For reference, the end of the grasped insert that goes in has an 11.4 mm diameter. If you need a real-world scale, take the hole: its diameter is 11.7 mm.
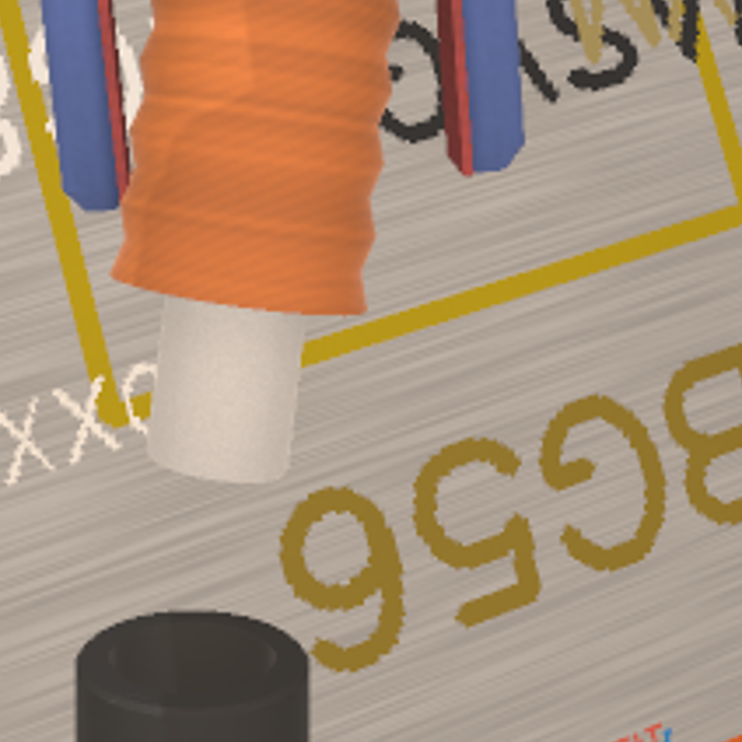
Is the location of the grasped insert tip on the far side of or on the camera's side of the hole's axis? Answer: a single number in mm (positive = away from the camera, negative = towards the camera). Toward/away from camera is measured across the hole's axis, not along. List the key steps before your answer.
Tip at [216, 462], hole at [192, 655]
Gap along the axis ≈ 10.2 mm
Pushed straight in, it lands at [216, 596]
Its miss has a component of 58.6 px away from the camera
Scale that way ≈ 5.52 px/mm
Offset = 58.6 / 5.52 = 10.6 mm
So: 10.6
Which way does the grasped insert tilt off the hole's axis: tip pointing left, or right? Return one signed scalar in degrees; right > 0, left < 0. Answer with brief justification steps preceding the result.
Tip at [216, 462]
30 mm back along its center line: [263, 88]
If it were straight, that would be at [215, 84]
The difference has a component of 48.3 px right
At about 12.19 px/mm, that's 48.3 / 12.19 = 4.0 mm
Its rear end leans asin(4.0 / 30) = 8° that way, so its tip points left
So: -8
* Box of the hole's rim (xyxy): [110, 621, 274, 693]
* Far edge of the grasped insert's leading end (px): [215, 446]
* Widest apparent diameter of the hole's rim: 165 px
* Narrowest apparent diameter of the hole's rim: 72 px
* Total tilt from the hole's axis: 8°
